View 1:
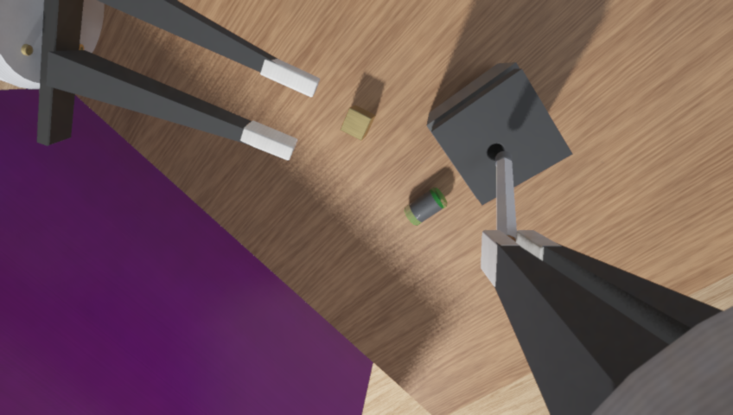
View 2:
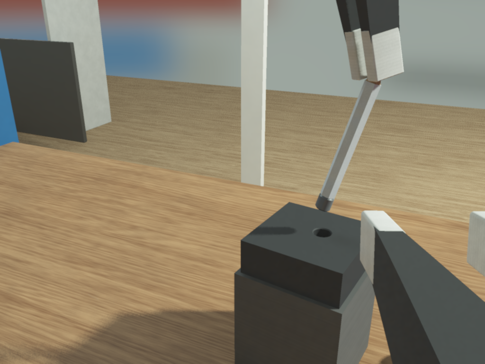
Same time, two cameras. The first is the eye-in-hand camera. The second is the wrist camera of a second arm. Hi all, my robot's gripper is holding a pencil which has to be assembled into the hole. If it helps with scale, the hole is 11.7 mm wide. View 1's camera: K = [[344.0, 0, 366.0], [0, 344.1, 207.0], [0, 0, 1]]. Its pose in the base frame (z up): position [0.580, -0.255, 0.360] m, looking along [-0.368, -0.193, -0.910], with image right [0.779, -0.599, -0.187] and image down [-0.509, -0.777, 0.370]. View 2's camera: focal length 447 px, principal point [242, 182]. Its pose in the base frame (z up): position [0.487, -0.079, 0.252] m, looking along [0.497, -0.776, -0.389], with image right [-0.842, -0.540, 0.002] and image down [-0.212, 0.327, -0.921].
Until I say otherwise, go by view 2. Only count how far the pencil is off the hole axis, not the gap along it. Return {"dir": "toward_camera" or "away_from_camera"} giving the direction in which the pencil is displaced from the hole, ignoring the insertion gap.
{"dir": "away_from_camera"}
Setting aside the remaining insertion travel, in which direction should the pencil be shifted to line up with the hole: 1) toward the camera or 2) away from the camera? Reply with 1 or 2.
1
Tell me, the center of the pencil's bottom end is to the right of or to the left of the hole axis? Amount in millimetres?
Left, 1.4 mm
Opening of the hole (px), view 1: [496, 151]
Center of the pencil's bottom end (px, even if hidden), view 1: [503, 157]
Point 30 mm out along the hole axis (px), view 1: [503, 162]
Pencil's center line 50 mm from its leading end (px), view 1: [505, 200]
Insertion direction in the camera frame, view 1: [0.19, -0.37, 0.91]
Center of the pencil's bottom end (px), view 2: [322, 208]
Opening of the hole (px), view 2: [322, 232]
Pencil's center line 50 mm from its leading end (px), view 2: [350, 138]
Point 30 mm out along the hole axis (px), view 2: [325, 191]
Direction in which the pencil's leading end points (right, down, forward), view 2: [-0.28, 0.88, 0.39]
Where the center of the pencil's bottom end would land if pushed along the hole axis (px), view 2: [320, 230]
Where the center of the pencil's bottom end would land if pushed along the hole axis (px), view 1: [499, 151]
